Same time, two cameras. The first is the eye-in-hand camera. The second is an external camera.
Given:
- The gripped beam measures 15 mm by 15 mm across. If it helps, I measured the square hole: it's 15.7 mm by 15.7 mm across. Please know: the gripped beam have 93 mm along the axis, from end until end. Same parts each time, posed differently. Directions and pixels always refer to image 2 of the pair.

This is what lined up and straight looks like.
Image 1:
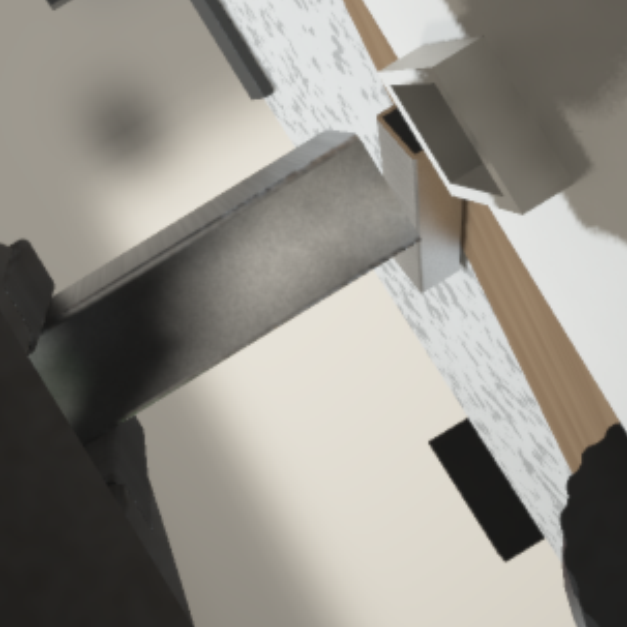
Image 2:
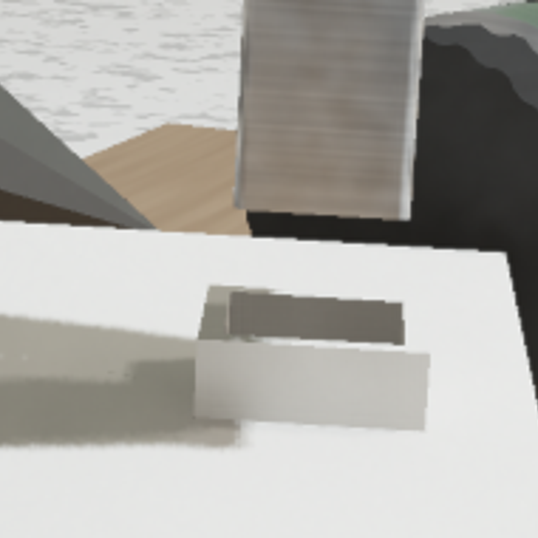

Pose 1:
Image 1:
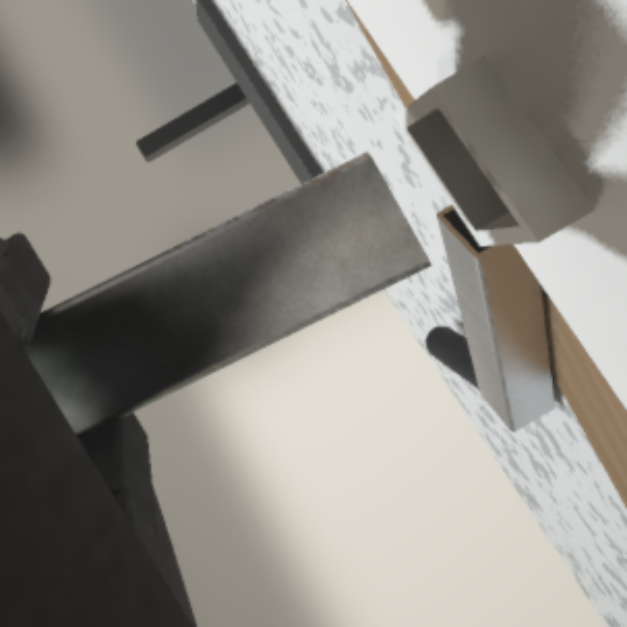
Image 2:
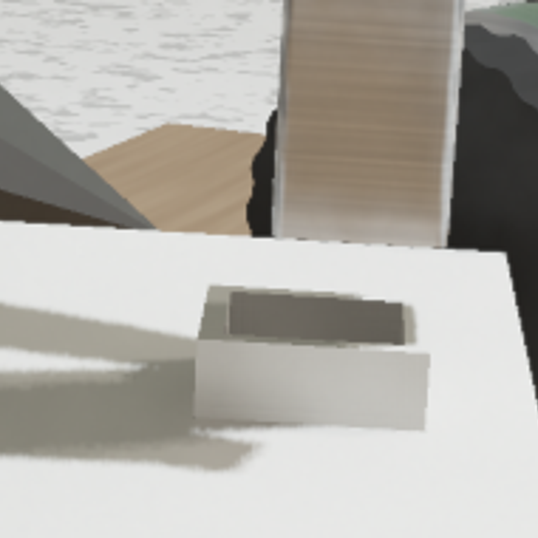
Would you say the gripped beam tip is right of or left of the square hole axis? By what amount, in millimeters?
3 mm right
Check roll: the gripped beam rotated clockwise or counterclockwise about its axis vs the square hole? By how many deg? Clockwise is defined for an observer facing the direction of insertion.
1° clockwise
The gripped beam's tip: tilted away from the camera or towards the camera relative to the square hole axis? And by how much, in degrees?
4° away

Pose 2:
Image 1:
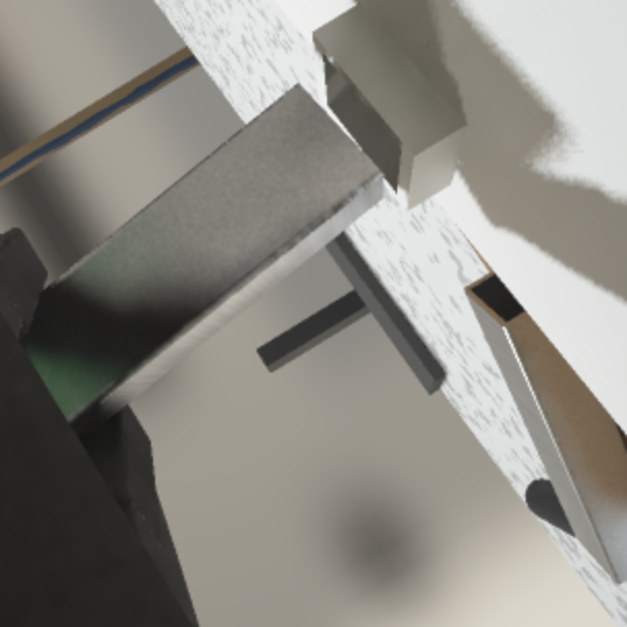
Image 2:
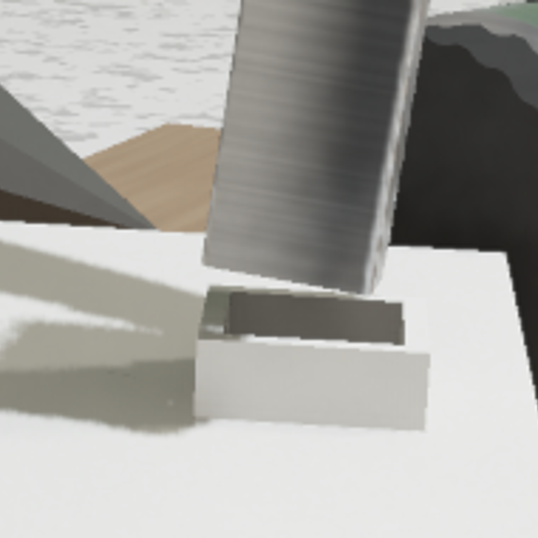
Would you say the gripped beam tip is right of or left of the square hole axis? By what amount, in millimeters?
2 mm left
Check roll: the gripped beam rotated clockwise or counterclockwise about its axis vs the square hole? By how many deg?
5° clockwise
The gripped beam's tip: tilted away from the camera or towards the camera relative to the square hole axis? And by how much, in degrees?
6° towards

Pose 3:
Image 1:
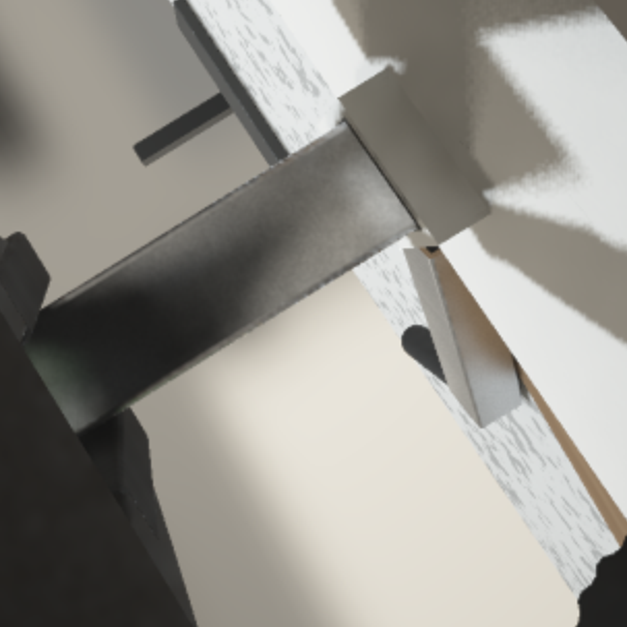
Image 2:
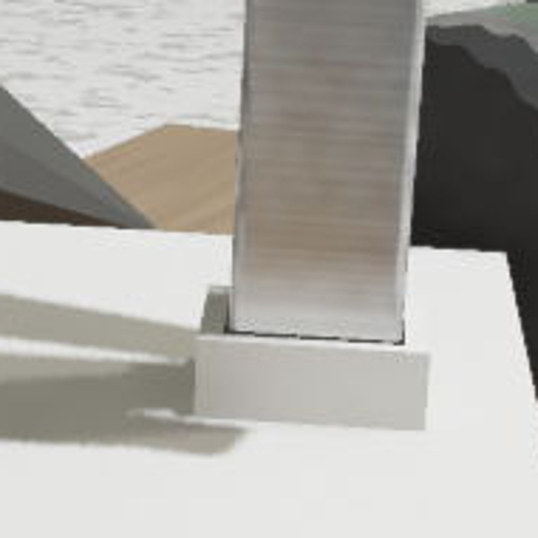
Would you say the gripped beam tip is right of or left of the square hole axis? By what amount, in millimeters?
0 mm
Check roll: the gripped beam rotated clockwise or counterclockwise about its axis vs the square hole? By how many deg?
0°
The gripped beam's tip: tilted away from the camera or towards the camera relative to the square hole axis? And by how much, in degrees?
0°
